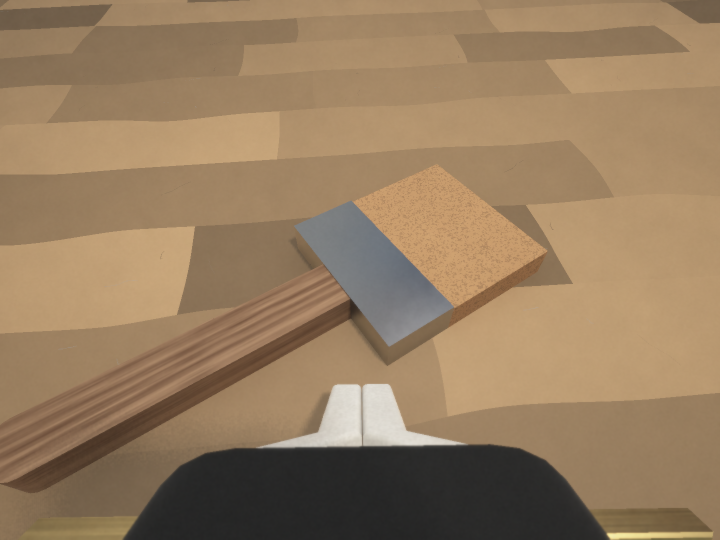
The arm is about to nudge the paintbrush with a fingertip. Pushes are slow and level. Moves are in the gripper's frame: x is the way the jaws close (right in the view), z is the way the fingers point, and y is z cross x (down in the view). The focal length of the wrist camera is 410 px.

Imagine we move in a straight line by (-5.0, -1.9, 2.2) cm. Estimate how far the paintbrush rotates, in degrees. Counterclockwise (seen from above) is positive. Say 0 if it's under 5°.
-16

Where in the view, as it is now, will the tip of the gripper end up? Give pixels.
(209, 327)

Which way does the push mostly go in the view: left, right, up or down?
left

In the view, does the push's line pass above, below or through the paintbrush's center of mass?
Below it

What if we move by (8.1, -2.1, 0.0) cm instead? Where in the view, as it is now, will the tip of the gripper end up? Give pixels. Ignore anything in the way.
(655, 339)

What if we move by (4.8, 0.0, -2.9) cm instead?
(589, 481)
